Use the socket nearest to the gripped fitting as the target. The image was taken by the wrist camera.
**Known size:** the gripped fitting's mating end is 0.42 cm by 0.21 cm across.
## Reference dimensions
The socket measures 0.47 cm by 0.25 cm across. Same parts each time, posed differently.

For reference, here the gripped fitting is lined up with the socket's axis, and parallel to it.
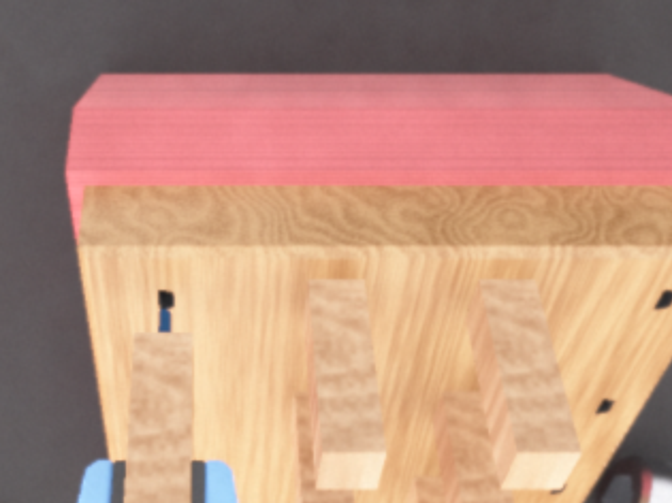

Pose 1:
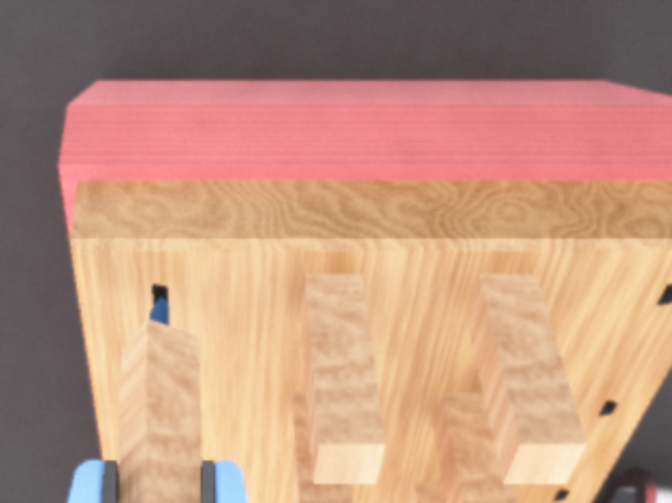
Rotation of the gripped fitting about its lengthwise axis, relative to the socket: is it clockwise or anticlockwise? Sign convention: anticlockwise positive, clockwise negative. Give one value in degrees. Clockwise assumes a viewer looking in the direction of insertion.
-30
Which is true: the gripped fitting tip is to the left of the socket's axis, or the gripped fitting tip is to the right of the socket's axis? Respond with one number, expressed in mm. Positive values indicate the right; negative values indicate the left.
0.0
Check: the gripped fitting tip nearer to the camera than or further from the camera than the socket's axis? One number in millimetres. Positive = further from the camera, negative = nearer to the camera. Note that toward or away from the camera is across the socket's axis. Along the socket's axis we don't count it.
0.0
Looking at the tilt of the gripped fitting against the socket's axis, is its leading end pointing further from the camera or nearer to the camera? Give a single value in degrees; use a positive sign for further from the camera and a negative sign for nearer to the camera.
-7
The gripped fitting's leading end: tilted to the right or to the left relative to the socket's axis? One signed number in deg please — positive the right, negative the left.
-2
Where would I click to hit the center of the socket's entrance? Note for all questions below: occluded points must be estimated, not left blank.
[160, 295]
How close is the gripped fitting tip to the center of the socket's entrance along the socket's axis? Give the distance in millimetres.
2.2 mm

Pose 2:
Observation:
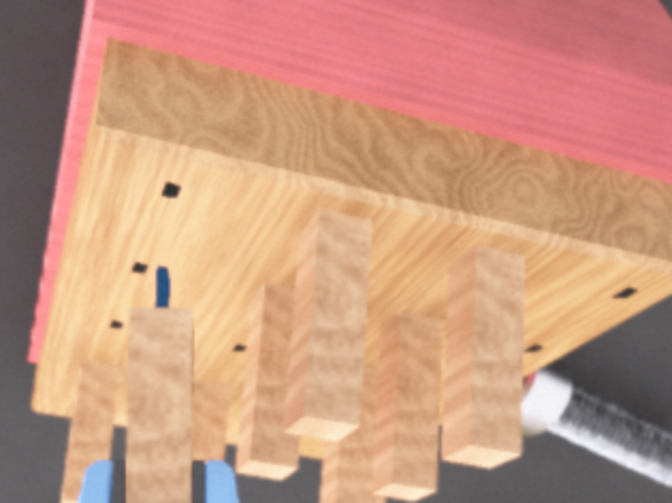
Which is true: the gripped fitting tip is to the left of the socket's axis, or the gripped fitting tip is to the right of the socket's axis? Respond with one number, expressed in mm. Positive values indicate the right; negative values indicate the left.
0.1
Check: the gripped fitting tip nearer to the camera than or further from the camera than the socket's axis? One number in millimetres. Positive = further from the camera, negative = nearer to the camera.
-1.8
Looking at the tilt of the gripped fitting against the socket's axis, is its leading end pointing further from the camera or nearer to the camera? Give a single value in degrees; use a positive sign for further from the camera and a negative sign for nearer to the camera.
-1
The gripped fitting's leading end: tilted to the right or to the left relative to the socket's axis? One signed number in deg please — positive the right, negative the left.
-5
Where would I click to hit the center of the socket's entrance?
[171, 190]
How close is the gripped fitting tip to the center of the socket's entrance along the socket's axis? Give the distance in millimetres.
14.9 mm
